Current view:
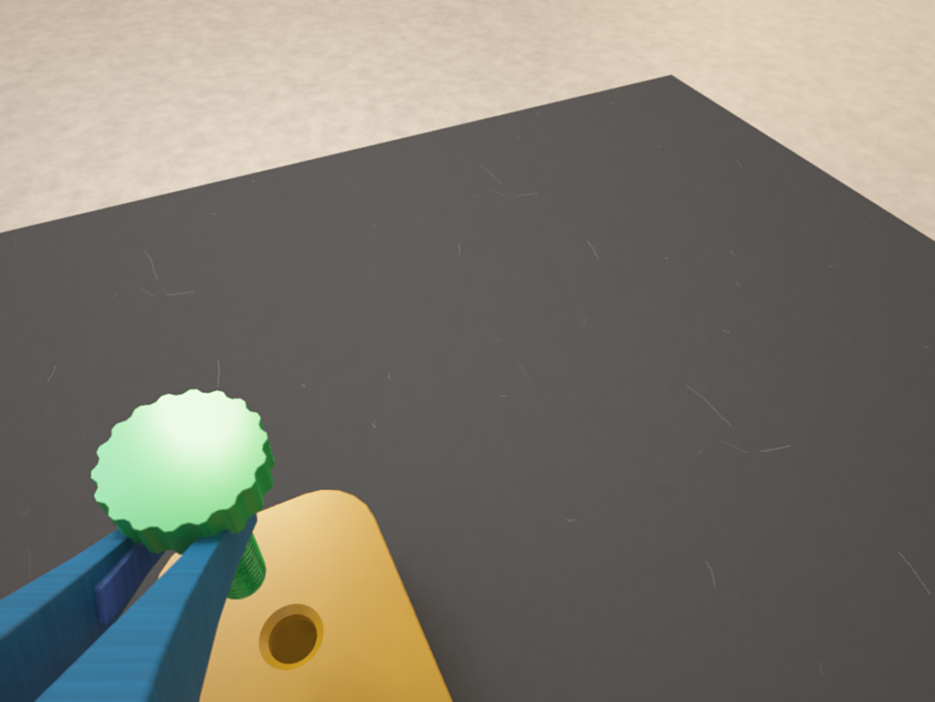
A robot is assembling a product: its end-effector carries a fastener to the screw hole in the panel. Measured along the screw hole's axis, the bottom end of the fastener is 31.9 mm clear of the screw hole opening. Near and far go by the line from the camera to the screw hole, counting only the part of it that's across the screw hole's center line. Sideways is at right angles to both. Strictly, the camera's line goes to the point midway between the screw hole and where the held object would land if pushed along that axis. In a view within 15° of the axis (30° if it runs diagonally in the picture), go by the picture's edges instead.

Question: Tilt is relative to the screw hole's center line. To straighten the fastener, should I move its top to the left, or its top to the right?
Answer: Top to the left
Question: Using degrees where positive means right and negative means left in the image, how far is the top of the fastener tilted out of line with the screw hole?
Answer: 2°
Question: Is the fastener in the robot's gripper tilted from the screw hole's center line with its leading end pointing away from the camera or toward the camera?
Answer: Away
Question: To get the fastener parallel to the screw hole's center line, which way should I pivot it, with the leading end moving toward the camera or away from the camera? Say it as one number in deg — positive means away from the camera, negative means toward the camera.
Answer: -2
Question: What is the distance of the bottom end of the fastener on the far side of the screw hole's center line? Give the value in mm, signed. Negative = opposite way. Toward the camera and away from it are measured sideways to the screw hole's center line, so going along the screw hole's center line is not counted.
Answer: 3
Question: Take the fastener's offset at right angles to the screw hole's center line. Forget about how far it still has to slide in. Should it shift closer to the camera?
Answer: Yes
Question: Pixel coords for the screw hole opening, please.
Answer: [291, 635]
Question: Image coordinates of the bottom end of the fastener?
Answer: [241, 575]
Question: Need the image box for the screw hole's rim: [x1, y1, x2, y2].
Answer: [266, 611, 315, 661]
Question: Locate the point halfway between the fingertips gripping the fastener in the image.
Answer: [214, 504]
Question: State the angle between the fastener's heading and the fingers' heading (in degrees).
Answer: 57°
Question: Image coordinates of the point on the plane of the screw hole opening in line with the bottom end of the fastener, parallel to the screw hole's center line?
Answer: [274, 631]
